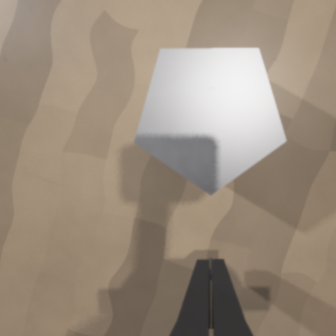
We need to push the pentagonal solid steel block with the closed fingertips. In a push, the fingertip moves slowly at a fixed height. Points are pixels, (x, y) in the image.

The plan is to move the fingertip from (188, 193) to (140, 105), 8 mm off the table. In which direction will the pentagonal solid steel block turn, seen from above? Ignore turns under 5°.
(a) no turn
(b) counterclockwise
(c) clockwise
c

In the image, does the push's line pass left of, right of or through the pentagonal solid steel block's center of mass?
Left of it

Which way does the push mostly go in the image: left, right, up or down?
up
